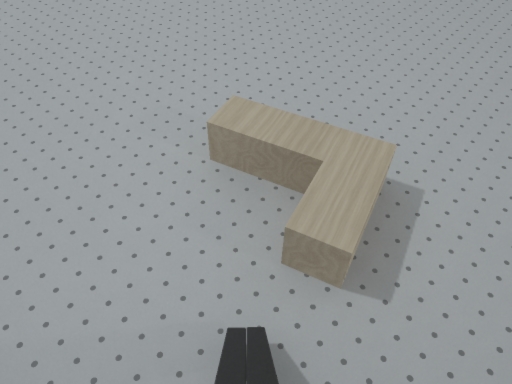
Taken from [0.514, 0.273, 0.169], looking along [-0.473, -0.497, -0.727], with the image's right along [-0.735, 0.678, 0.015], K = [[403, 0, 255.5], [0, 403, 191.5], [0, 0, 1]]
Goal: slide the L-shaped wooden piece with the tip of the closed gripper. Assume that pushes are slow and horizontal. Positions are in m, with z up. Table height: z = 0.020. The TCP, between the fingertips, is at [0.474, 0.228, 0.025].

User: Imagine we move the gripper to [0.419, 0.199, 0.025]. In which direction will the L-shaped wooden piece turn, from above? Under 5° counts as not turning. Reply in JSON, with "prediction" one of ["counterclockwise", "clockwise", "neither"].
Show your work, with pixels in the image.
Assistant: The push goes from [246, 343] to [294, 219].
In the image, it goes mostly up.
The center of mass is at [307, 172]. Projected to the push's height, it's at [305, 184].
The push's line passes through the center of mass.
Pushing up, through the center of mass, slides it with almost no turn.
Answer: {"prediction": "neither"}
